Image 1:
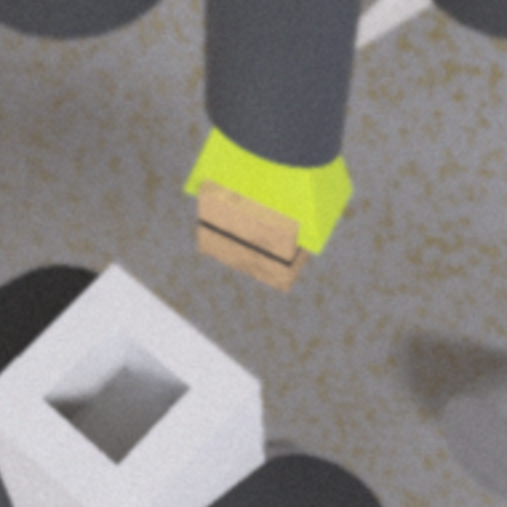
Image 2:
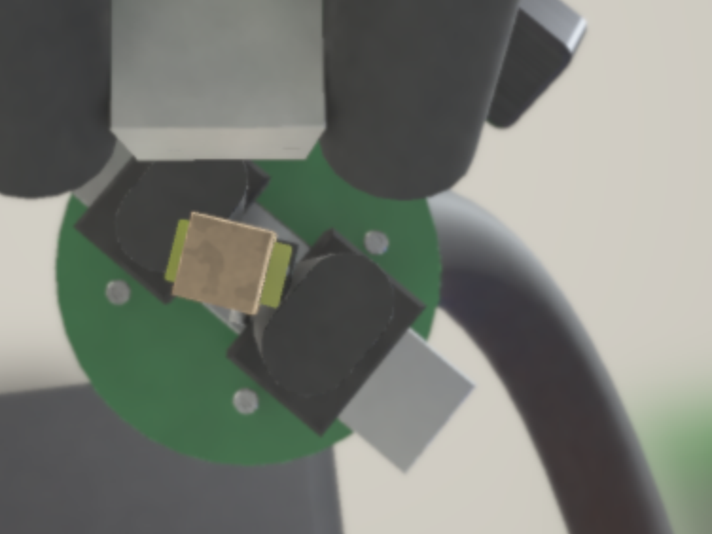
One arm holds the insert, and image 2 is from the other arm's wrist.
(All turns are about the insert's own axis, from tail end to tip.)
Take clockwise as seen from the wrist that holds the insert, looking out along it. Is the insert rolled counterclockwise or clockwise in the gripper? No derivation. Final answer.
Clockwise
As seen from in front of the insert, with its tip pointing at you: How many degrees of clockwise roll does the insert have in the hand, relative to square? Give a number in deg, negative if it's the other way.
-26
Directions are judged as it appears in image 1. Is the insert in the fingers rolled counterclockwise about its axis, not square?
No
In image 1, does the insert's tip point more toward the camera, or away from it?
Away
